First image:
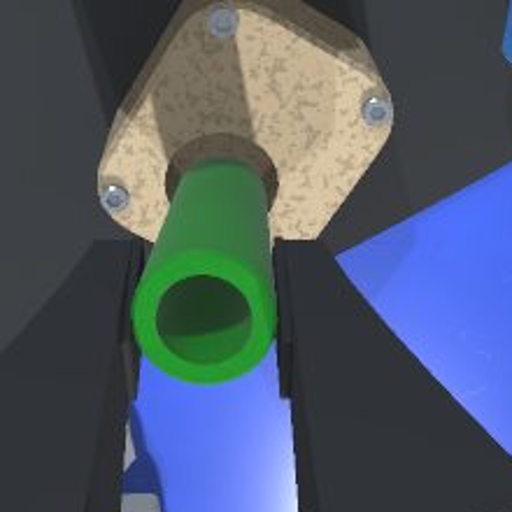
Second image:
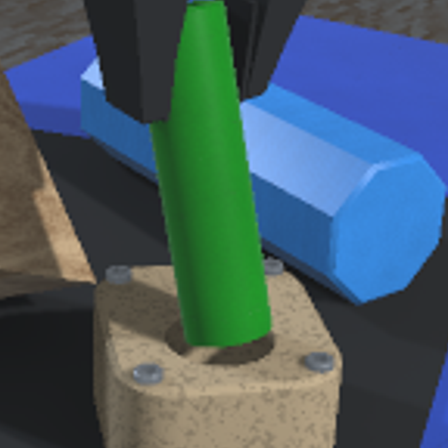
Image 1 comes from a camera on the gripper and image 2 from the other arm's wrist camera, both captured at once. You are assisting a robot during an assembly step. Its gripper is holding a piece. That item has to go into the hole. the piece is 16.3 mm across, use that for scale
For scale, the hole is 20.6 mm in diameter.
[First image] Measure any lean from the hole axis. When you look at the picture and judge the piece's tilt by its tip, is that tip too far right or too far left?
The tip is too far right.

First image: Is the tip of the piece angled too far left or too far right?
Too far right

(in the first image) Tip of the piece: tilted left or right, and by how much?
Right by 2°

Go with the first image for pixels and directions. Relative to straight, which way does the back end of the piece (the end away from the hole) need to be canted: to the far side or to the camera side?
Far side

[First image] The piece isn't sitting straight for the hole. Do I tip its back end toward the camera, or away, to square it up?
Away

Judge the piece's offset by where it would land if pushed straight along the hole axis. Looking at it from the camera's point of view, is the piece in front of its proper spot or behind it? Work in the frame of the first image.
behind

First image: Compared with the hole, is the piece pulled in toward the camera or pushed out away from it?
Pushed out
